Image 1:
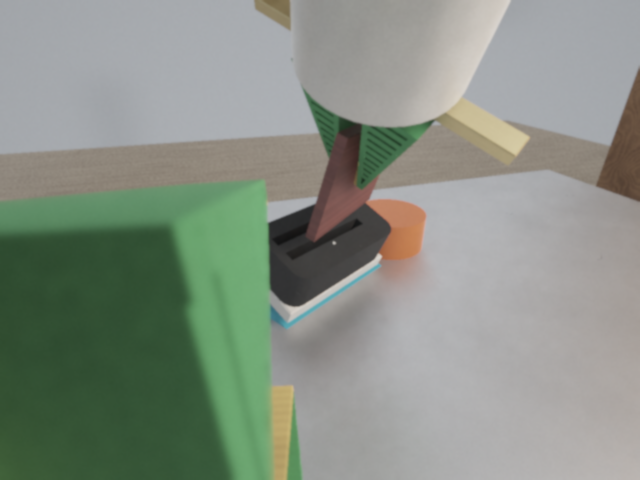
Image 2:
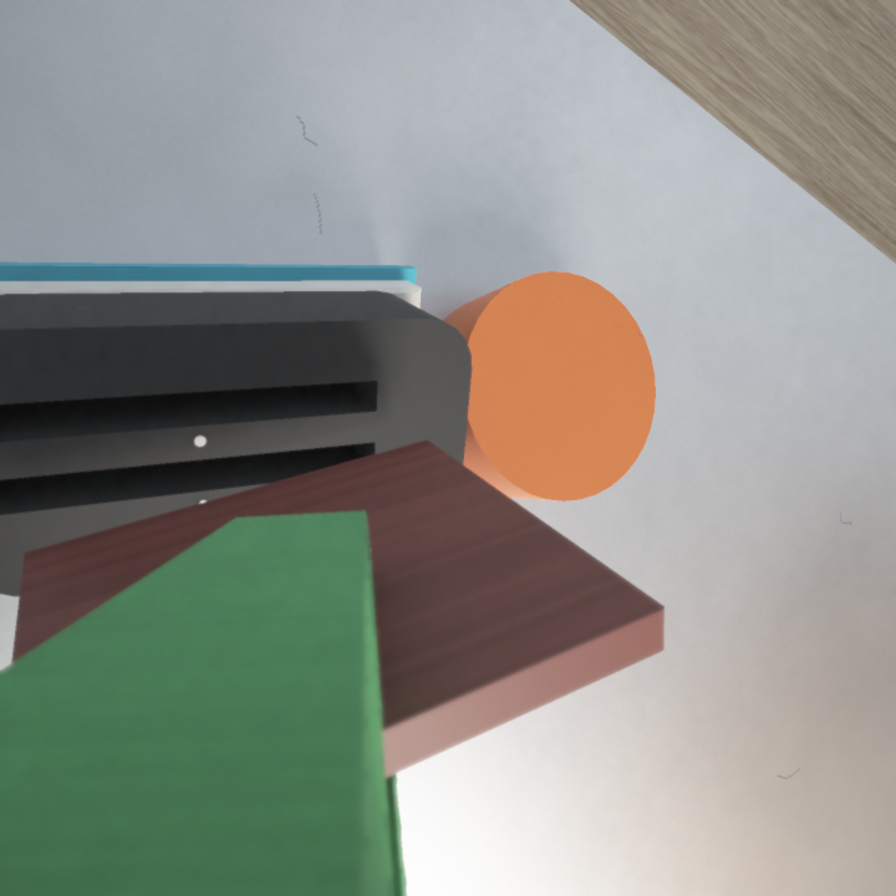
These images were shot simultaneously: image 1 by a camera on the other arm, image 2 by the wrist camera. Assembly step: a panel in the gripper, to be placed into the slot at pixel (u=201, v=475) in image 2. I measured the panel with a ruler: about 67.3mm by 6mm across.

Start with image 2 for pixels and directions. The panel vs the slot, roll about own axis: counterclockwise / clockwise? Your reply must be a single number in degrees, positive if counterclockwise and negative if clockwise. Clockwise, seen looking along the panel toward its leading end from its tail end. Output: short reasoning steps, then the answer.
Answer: Across its leading end, its midline runs from x=31, y=568 to x=428, y=454
Matched to the slot, that would run from x=22, y=535 to x=429, y=481
So it's rolled about 10° counterclockwise
Answer: 10
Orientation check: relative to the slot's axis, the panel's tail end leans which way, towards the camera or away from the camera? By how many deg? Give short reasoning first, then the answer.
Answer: Leading end at x=249, y=505
50 mm back along its center line: x=343, y=669
If it were straight, that would be at x=340, y=696
The difference has a component of 21.6 px towards the camera
At about 6.61 px/mm, that's 21.6 / 6.61 = 3.3 mm
Its tail end leans asin(3.3 / 50) = 4° that way, so its leading end points away from the camera
Answer: Towards, 4°
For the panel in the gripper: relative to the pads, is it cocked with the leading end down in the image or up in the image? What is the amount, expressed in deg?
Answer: Down, 5°
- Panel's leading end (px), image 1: x=340, y=216
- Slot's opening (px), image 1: x=327, y=237
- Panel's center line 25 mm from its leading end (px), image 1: x=352, y=182
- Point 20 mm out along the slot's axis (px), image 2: x=220, y=524
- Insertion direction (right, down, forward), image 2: [-0.43, -0.37, 0.82]
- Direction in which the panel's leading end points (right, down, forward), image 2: [-0.44, -0.30, 0.85]
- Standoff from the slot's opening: 15.7 mm
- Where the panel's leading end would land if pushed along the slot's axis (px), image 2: x=232, y=469
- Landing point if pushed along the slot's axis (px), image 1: x=332, y=233
